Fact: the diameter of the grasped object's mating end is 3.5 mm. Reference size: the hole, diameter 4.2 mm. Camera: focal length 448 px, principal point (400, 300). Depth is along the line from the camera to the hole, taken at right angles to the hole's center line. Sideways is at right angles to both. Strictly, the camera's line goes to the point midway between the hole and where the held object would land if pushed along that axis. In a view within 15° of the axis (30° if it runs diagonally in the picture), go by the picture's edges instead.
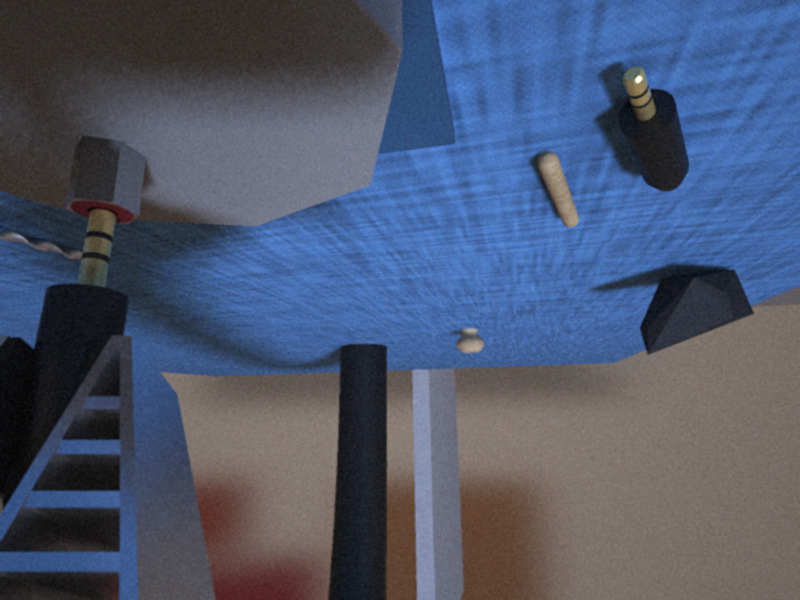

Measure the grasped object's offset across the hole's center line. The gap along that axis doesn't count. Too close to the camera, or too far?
Too close.
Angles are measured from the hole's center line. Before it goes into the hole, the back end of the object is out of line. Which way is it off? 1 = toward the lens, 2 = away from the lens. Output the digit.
1
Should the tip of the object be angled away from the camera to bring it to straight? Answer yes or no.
no
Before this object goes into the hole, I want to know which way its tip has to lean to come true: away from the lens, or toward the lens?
Toward the lens
